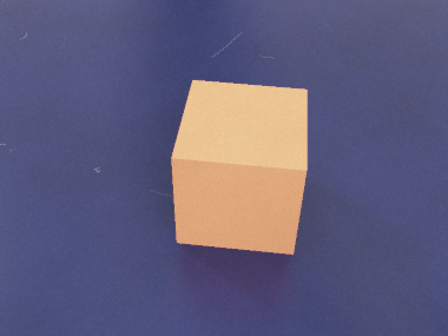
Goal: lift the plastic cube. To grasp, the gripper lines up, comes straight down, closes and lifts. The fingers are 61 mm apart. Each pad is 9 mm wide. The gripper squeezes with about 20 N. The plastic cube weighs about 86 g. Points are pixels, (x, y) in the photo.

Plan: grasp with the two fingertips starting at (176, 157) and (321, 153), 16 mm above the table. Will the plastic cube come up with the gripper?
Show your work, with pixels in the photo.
Way in: clear.
The fingers overlap it by 30 mm from their tips.
Width at the pads: 47 mm
Once gripped, the pads press on it about 5° from head-on.
Weight: about 86 g
Center of mass: (242, 165), 14 mm horizontally from the middle of where it's gripped
The pads can hold that.
Answer: Yes.
